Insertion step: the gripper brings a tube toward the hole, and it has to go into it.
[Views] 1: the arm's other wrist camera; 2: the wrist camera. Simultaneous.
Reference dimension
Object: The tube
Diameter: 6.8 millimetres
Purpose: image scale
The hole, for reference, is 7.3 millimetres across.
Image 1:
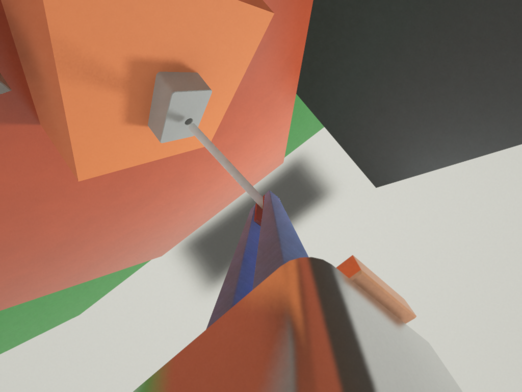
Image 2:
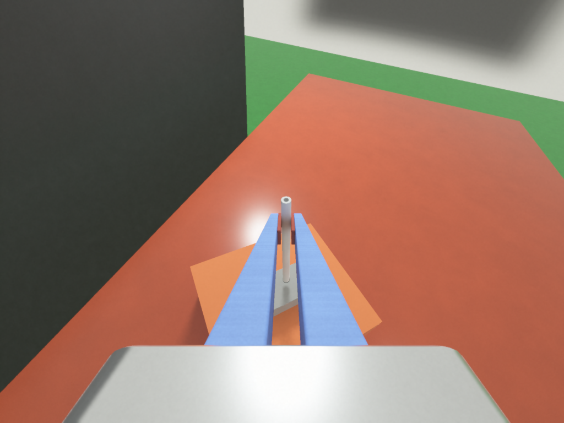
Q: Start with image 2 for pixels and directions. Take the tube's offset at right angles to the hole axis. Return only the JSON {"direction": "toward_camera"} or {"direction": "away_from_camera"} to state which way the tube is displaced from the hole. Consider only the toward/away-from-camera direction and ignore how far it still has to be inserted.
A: {"direction": "toward_camera"}

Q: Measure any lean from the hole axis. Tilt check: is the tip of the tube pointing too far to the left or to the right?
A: right
